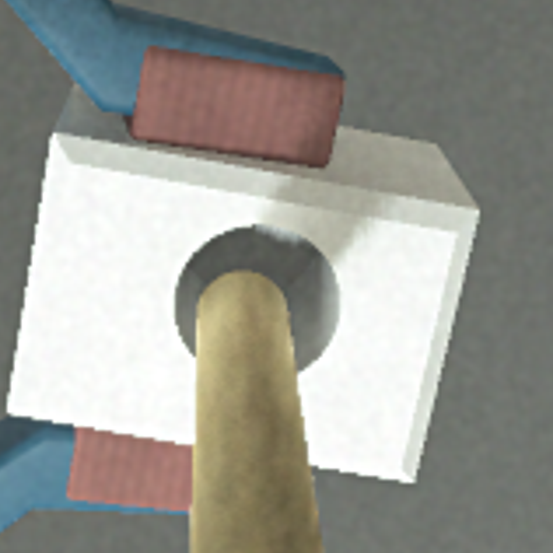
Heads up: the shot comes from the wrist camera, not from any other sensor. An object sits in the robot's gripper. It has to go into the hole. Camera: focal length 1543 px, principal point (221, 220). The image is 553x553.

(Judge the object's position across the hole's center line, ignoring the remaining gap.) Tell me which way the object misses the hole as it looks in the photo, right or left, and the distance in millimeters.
Left, 2 millimeters
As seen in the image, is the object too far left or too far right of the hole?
Too far left
